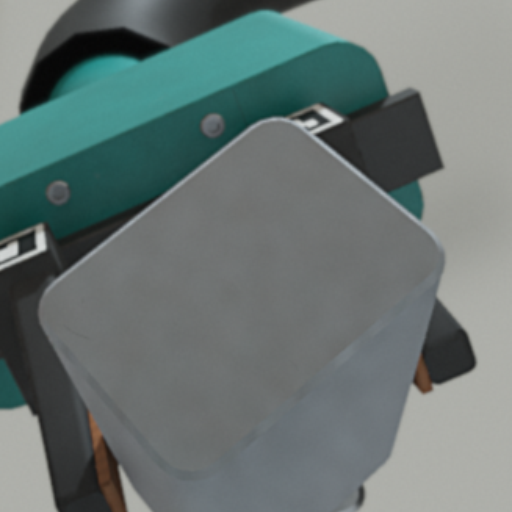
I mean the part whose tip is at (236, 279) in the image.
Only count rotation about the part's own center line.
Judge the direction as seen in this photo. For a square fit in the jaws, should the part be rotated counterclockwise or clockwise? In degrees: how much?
Clockwise, 19°
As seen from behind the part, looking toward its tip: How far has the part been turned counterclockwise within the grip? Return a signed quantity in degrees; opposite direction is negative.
-19
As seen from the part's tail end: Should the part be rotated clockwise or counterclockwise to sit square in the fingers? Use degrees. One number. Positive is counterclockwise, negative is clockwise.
+19
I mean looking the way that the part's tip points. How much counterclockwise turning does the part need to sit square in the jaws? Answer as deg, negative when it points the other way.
+19
